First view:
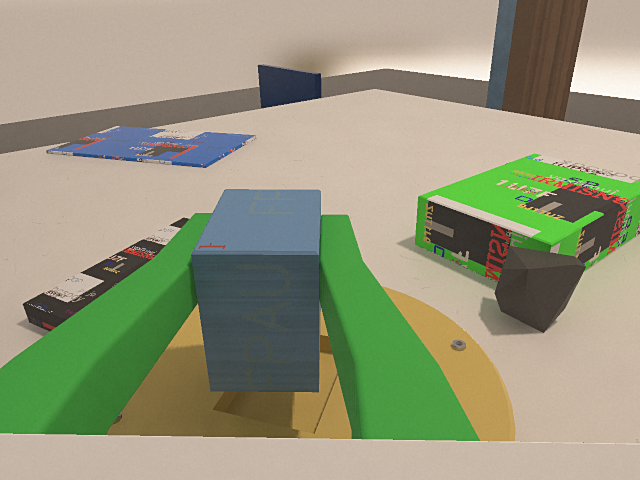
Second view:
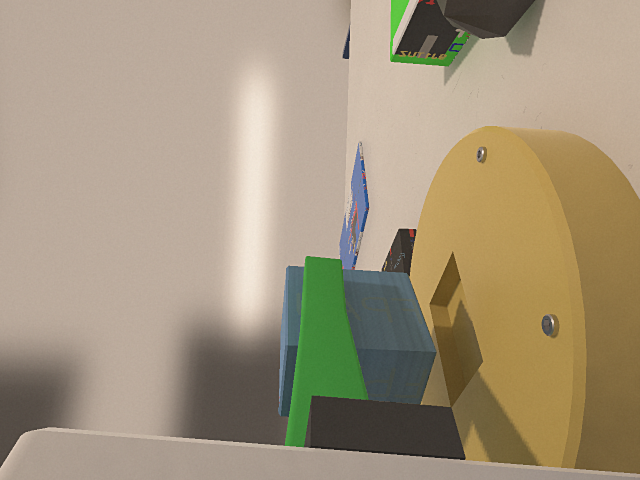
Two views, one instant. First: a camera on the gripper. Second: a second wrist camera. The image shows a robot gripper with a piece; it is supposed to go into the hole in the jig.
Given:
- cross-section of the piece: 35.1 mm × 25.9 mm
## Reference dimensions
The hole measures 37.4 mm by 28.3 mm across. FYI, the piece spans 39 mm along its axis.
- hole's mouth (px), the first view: (288, 372)
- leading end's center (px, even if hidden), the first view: (272, 345)
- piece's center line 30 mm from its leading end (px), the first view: (266, 248)
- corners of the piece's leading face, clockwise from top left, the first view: (237, 308), (318, 309), (316, 392), (213, 391)
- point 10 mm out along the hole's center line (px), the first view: (285, 344)
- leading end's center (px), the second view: (412, 342)
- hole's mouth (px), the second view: (451, 328)
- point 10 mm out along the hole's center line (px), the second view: (419, 327)
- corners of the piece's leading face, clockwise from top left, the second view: (408, 275), (436, 352), (416, 417), (394, 335)
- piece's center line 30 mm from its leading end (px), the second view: (312, 337)
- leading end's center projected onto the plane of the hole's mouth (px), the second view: (452, 343)
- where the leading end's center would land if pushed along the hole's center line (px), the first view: (275, 379)

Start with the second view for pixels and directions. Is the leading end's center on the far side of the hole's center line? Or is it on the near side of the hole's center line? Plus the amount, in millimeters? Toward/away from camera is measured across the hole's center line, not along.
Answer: 0 mm

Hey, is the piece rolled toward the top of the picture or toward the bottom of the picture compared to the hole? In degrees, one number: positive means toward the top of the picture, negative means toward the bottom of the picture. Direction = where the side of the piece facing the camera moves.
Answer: 17

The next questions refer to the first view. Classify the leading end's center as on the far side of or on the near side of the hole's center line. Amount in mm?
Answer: near side, 3 mm

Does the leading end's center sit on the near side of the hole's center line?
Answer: yes
